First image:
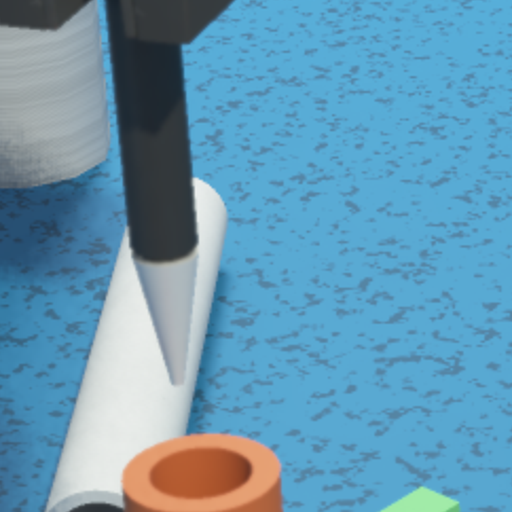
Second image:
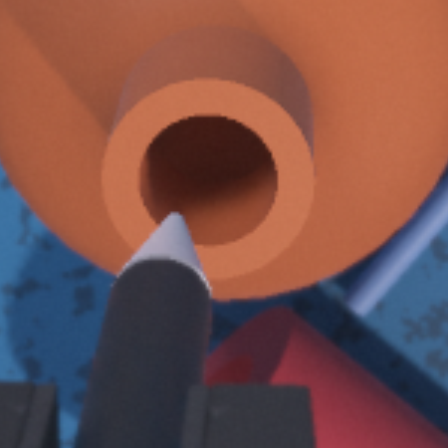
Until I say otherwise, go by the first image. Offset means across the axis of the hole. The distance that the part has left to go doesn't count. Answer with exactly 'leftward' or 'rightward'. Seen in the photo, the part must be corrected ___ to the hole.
rightward
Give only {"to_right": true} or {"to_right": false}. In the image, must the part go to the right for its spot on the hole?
{"to_right": true}
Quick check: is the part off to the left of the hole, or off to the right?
It's off to the left.
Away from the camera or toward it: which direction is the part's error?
Away from the camera.
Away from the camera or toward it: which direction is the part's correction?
Toward the camera.
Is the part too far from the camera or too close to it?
Too far from the camera, by 1.4 mm.
